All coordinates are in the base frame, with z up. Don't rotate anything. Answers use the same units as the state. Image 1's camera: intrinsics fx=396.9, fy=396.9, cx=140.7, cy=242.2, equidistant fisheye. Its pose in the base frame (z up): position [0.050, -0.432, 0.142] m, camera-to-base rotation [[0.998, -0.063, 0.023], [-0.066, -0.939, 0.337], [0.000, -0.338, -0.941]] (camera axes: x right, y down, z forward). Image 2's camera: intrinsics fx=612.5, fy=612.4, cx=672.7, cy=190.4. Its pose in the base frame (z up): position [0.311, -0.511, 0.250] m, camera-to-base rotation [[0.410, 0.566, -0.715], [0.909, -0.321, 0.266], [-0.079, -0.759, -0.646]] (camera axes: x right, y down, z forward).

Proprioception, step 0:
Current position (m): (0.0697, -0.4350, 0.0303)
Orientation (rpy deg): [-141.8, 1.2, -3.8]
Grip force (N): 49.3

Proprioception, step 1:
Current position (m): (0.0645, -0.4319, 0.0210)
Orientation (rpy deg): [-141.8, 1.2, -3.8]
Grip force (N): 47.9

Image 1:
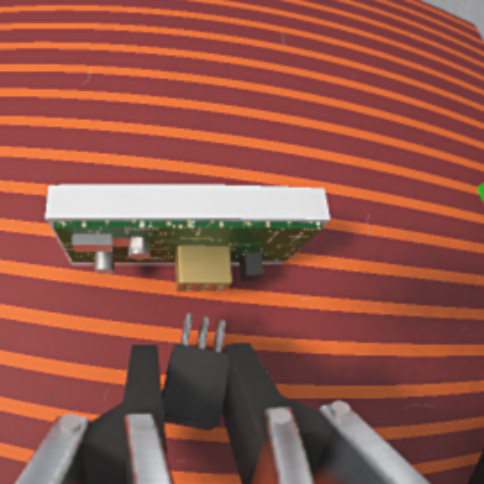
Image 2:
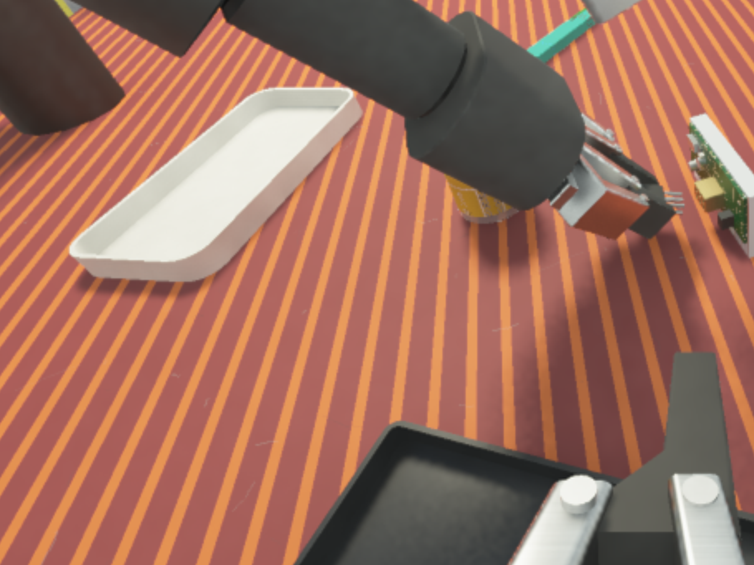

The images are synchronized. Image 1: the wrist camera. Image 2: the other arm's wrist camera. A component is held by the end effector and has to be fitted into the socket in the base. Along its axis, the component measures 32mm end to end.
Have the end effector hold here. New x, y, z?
(0.0645, -0.4319, 0.0210)
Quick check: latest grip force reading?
47.9 N
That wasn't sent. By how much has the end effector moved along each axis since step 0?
(-0.0052, 0.0031, -0.0093)
